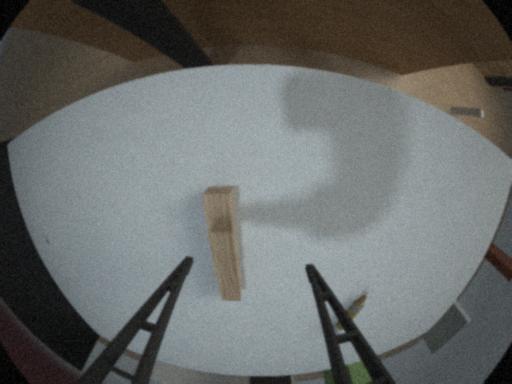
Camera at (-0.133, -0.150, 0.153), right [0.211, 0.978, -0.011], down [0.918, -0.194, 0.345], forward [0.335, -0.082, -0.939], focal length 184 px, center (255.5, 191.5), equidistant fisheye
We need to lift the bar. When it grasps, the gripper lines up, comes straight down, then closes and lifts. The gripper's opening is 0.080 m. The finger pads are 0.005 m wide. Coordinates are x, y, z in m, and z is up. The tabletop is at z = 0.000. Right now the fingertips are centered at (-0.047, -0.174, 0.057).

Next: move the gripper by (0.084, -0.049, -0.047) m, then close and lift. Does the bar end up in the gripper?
Yes.

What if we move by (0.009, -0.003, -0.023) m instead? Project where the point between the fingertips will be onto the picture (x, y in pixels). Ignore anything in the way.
(249, 254)

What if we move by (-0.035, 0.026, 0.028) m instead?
(284, 243)

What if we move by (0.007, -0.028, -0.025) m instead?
(220, 254)

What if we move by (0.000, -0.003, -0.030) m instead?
(247, 241)

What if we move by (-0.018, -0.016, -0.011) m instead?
(222, 239)

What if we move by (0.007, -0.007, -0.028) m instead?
(244, 249)

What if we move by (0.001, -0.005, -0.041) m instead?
(245, 235)
